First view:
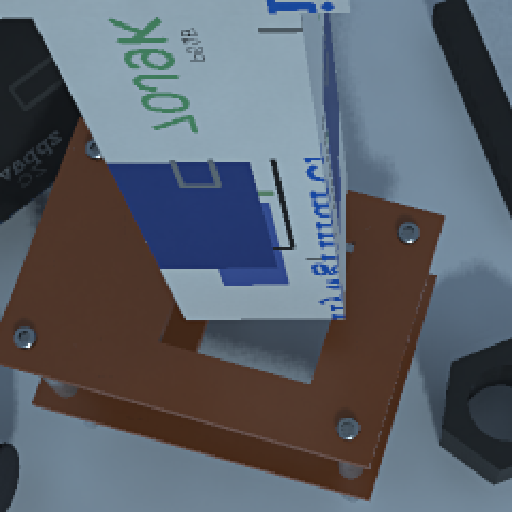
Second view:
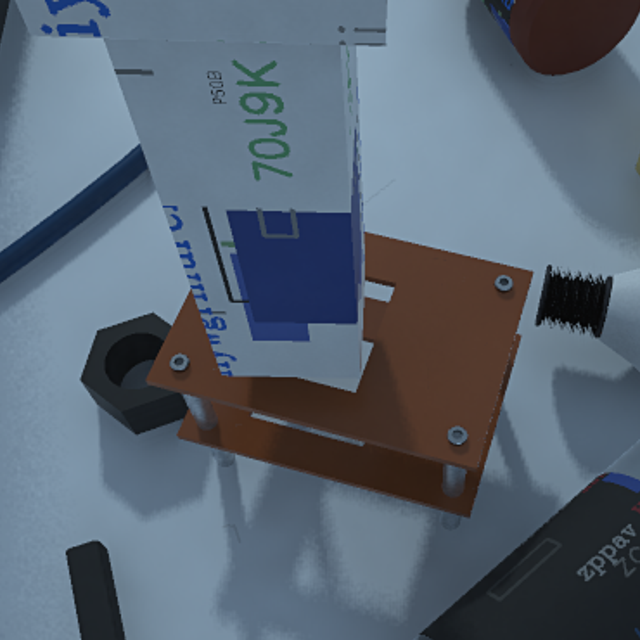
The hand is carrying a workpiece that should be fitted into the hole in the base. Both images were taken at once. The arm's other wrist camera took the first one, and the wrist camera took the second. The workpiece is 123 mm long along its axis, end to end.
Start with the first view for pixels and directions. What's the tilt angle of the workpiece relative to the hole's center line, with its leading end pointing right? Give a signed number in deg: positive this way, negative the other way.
1.6
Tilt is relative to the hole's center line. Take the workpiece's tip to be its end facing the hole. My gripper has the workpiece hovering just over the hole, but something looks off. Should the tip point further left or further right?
Further left.
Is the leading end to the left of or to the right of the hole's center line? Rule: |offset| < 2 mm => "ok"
right
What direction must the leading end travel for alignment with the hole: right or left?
left
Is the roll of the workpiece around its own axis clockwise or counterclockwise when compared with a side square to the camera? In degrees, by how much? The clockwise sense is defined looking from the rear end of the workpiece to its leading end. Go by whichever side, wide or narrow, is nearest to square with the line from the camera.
clockwise, 15.7°
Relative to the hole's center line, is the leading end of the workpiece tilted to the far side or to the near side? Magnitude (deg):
near side, 1.2°
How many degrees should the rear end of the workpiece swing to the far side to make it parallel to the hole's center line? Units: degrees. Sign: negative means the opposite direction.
-1.2
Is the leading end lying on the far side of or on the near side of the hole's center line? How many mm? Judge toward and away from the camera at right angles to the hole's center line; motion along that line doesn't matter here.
far side, 4.2 mm
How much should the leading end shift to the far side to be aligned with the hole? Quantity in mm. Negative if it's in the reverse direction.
-4.2
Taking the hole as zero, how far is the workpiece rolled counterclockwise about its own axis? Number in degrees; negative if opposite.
16.1
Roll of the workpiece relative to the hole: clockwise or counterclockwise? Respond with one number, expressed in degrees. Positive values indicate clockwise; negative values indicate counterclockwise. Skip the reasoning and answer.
-16.1
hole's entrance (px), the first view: (258, 290)
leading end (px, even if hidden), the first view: (267, 247)
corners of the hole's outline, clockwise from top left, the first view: (207, 201), (356, 241), (310, 384), (158, 341)
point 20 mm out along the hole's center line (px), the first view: (245, 241)
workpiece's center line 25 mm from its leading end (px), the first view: (247, 172)
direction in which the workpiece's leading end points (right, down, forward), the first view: [0.03, 0.22, 0.97]
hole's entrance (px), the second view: (313, 320)
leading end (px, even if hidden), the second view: (296, 319)
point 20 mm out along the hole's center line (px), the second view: (302, 264)
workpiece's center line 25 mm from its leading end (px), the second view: (283, 245)
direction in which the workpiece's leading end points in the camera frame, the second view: [-0.03, 0.44, 0.90]
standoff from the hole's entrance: 7.6 mm
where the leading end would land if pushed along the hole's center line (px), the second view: (300, 339)
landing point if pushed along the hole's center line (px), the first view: (271, 265)
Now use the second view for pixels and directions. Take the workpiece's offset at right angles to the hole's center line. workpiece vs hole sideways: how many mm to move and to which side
3.4 mm, right
